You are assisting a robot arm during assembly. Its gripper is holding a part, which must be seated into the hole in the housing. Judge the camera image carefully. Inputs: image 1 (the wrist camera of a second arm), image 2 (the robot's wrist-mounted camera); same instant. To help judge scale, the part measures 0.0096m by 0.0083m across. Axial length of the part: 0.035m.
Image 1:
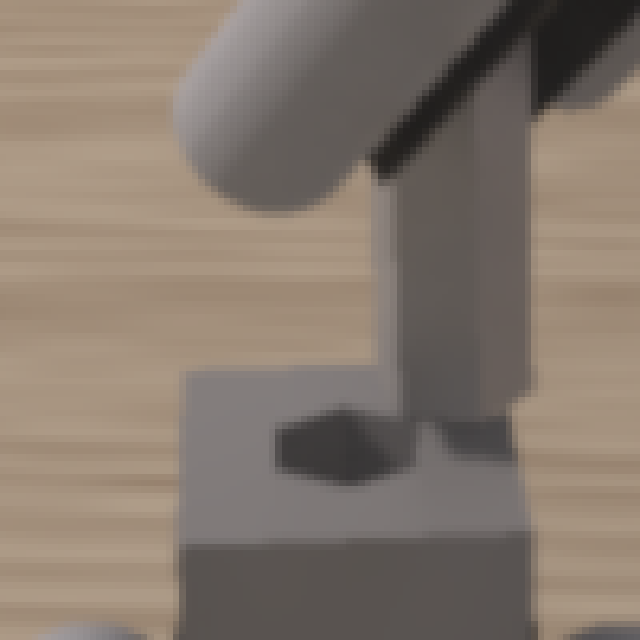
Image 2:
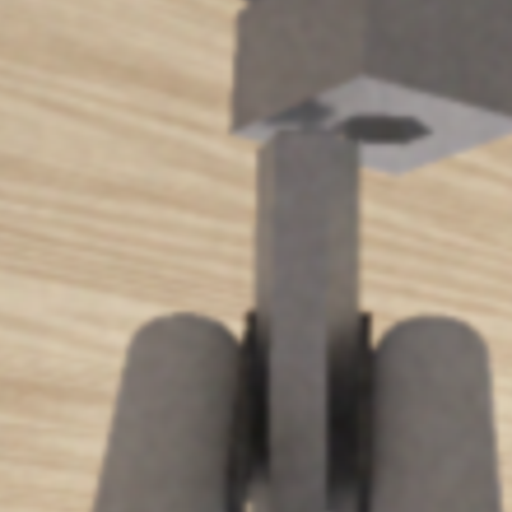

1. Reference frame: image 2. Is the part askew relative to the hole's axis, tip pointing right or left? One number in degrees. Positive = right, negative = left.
-2
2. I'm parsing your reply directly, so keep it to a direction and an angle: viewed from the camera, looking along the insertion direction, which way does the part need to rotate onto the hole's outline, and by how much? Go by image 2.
clockwise 14°
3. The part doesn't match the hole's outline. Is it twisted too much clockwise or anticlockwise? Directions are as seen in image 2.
anticlockwise
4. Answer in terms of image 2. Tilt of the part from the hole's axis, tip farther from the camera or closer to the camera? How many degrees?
1° farther
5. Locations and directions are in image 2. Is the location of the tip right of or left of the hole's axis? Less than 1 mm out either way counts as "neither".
Left
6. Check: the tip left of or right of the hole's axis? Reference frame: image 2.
Left
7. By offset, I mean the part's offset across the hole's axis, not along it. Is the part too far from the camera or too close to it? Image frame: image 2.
Too close to the camera, by 2 mm.
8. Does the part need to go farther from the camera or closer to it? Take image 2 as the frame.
Farther from the camera, by 2 mm.
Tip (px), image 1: [454, 393]
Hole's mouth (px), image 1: [348, 446]
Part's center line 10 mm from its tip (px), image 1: [451, 245]
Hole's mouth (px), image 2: [381, 129]
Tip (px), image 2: [308, 141]
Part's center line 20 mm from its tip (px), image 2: [306, 359]
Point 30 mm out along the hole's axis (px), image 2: [371, 459]
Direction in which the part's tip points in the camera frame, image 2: [-0.01, -0.91, 0.41]
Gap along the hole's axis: 2 mm
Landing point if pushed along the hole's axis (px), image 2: [309, 121]
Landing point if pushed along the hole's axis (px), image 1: [454, 423]
